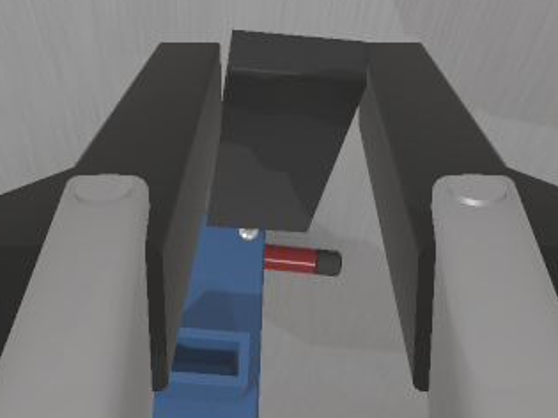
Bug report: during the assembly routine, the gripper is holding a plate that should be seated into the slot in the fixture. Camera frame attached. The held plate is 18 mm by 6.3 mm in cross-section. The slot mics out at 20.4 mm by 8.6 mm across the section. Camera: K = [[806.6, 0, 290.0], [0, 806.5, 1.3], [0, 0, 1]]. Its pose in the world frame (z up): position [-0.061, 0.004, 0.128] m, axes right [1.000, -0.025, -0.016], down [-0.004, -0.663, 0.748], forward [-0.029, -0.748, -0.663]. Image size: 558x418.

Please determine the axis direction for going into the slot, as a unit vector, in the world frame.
[-0.21, -0.98, 0.00]

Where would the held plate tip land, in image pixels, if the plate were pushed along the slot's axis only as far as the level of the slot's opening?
x=206, y=363

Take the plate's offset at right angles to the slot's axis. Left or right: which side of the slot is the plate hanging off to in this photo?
right

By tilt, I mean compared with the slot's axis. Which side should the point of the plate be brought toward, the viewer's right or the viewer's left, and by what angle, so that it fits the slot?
The viewer's left, 2°

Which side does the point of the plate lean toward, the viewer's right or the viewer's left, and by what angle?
The viewer's right, 2°

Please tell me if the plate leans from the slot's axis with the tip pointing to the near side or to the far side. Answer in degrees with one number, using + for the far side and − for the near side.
+4

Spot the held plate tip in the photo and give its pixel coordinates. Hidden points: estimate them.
x=257, y=213

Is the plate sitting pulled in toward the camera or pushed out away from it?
Pulled in toward the camera, 1.4 mm.

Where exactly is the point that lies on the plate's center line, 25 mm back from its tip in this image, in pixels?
x=274, y=148

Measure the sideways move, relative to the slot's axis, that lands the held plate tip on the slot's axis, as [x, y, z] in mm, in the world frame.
[-1.8, 0.4, -1.9]

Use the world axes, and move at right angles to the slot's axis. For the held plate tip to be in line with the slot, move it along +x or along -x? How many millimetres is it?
1.8 mm -x

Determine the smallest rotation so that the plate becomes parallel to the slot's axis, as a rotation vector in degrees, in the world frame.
[-3, 1, -2]

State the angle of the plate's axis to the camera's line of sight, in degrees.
24

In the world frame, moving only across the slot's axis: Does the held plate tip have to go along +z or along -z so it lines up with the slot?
-z

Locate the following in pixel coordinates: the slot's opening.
x=200, y=355
